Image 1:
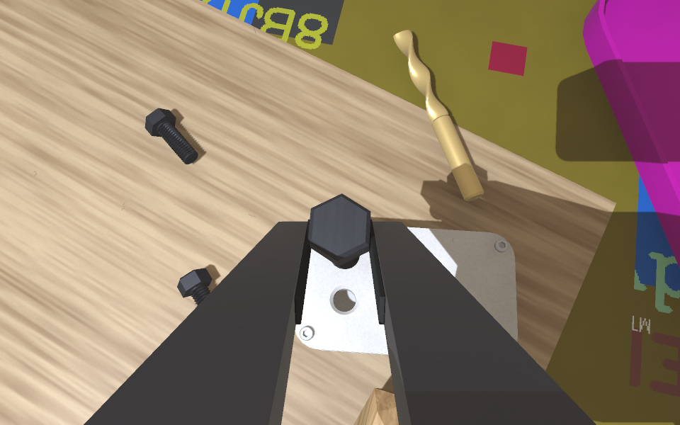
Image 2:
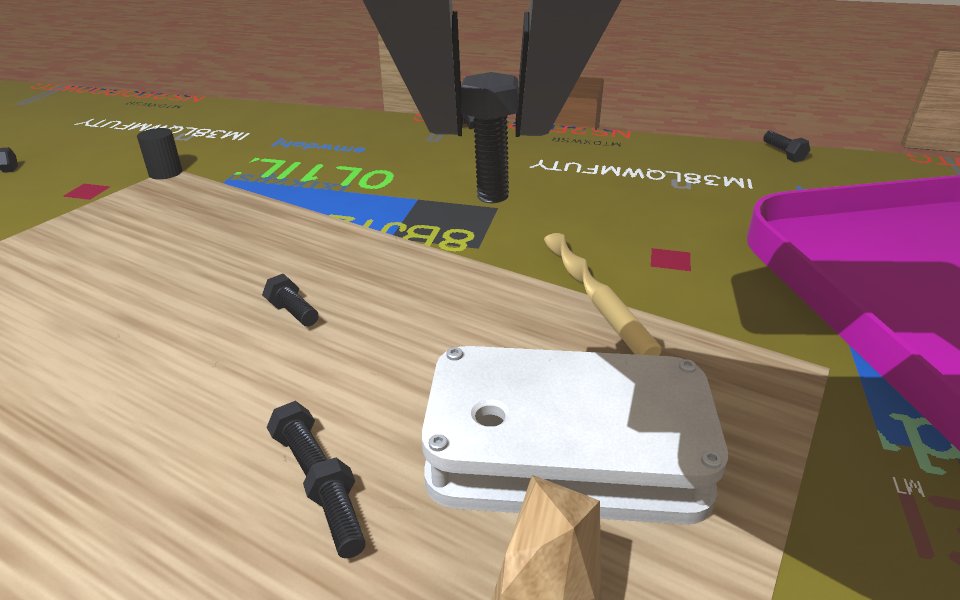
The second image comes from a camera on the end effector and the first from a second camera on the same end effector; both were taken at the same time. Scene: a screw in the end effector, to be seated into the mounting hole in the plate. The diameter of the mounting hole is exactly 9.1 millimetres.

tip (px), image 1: [345, 254]
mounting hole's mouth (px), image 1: [344, 299]
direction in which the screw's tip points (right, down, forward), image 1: [0.05, 0.29, 0.96]
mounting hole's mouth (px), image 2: [490, 412]
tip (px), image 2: [493, 196]
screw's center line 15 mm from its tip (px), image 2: [491, 138]
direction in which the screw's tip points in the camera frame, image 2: [0.04, 0.82, 0.57]
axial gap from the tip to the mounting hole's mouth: 70 mm
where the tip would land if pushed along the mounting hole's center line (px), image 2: [491, 404]
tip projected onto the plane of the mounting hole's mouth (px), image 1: [345, 290]

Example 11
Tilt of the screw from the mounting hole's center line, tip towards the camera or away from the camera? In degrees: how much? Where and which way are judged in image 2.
0.0°

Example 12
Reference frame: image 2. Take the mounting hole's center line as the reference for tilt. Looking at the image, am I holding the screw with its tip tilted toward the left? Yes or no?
No

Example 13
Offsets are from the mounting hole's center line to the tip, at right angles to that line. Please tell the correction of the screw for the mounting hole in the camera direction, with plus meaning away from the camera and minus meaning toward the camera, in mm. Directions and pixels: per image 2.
-3 mm

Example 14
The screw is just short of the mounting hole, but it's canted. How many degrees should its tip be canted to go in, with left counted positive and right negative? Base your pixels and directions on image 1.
+2.3°

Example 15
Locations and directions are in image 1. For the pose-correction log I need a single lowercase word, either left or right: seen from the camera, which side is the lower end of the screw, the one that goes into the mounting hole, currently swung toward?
right

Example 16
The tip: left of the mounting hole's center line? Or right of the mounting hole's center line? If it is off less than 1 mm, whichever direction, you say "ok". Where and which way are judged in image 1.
ok

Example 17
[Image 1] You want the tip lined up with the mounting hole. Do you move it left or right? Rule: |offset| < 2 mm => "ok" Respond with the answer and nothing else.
ok
